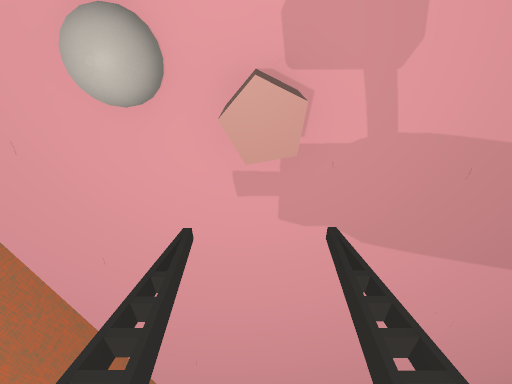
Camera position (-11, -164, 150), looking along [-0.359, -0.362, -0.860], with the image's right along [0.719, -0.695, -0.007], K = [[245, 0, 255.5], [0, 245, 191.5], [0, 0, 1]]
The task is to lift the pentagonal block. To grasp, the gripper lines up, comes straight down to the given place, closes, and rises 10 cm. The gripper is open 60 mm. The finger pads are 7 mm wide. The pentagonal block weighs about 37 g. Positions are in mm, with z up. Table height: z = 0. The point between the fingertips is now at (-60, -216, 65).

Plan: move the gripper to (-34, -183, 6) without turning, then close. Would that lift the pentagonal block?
Yes

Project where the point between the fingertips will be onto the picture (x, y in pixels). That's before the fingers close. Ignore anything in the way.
(251, 107)

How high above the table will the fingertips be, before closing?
6 mm

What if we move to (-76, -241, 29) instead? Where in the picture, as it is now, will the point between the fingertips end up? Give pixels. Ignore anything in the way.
(268, 230)

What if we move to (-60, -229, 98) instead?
(284, 315)

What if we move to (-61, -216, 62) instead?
(257, 229)

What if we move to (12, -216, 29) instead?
(370, 100)
